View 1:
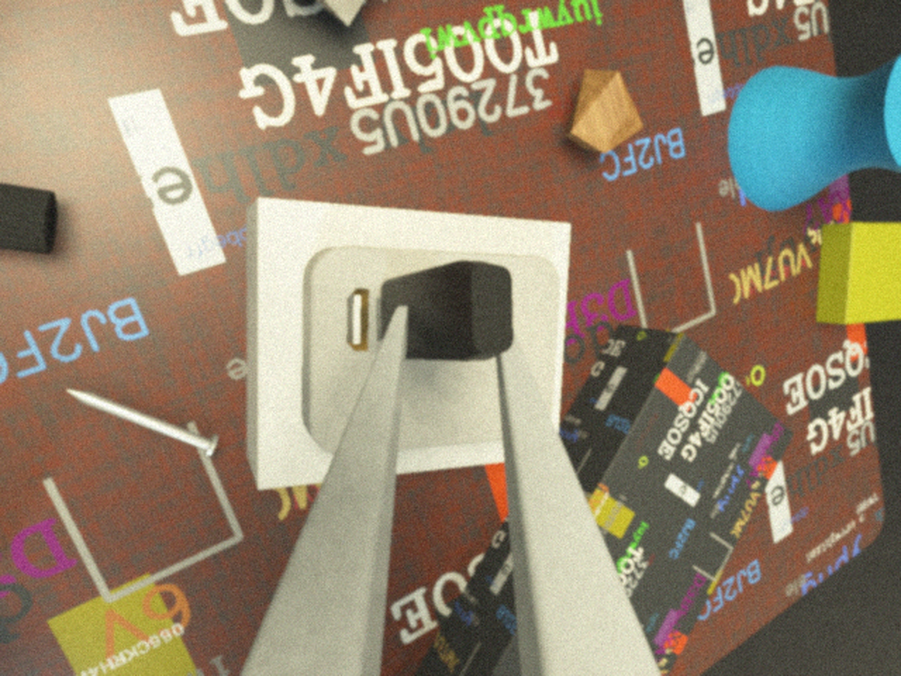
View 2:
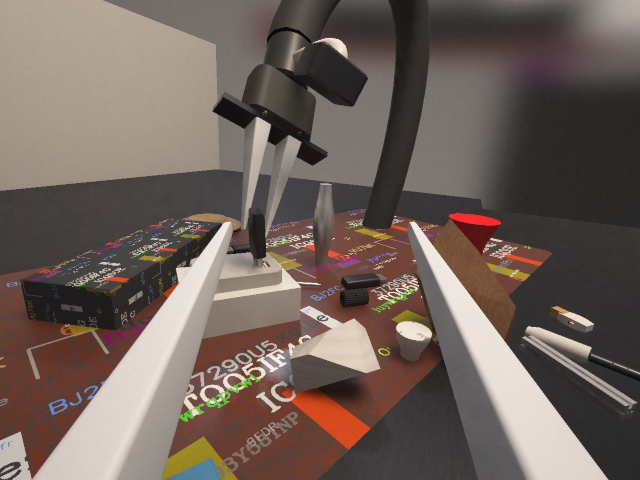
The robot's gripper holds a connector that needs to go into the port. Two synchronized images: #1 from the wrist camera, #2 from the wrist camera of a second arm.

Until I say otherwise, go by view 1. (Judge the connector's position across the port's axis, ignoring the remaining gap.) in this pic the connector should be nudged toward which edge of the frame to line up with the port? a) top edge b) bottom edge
b
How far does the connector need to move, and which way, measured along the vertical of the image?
1.8 mm toward the bottom
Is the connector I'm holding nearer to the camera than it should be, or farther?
It's farther than it should be.
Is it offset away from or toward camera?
Away
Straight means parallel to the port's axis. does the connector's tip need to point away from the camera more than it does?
yes
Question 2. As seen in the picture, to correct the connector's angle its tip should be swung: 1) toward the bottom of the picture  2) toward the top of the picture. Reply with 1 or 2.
2
